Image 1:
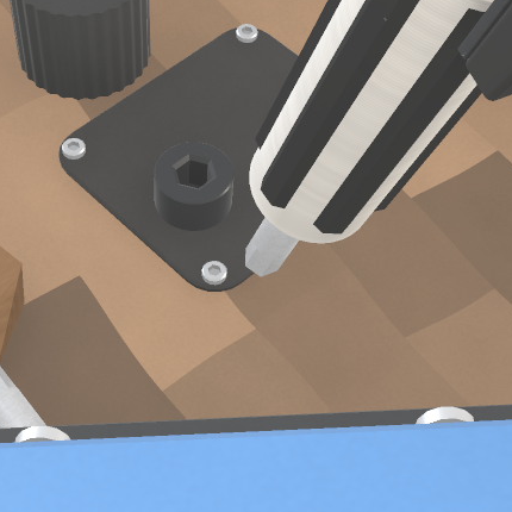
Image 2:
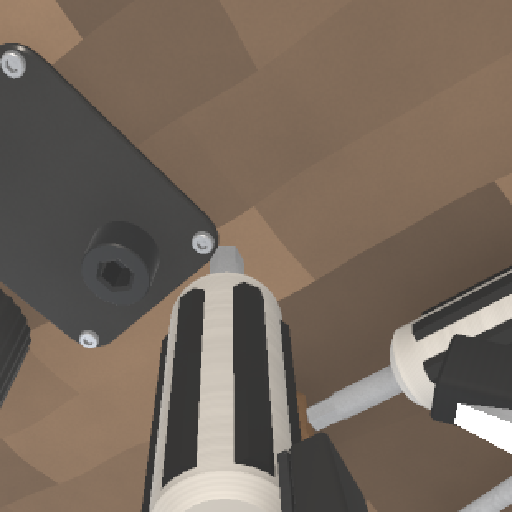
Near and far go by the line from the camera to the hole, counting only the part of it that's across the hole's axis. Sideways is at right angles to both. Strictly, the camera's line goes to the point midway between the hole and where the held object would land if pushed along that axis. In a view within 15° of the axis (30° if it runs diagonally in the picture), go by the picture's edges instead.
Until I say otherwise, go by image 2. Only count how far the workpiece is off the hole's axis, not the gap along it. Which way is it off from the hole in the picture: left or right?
Right
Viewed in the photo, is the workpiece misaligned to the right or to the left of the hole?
Right
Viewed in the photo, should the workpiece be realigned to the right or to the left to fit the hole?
Left
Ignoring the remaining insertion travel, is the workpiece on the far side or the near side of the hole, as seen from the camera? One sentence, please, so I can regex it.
It is on the near side.
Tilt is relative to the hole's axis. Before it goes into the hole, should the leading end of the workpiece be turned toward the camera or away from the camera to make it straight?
toward
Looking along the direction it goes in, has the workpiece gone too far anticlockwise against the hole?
No
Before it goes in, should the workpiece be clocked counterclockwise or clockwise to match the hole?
counterclockwise
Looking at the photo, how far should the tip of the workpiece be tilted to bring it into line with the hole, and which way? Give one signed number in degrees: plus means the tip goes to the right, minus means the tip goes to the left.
5°
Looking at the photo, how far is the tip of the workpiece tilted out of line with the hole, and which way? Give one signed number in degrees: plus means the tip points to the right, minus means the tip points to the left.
-5°
